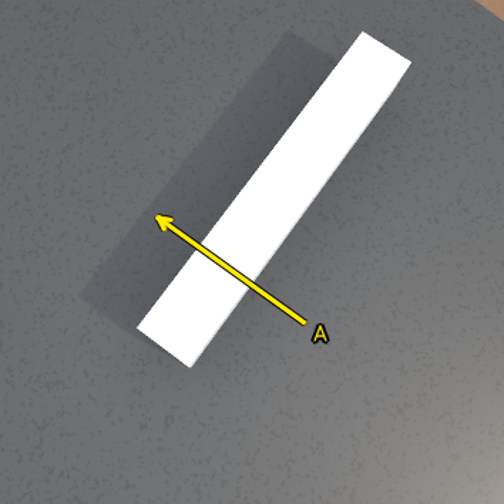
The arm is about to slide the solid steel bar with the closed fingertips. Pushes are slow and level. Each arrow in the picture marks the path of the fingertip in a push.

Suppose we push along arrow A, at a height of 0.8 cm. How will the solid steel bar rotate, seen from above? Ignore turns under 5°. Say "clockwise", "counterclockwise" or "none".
clockwise
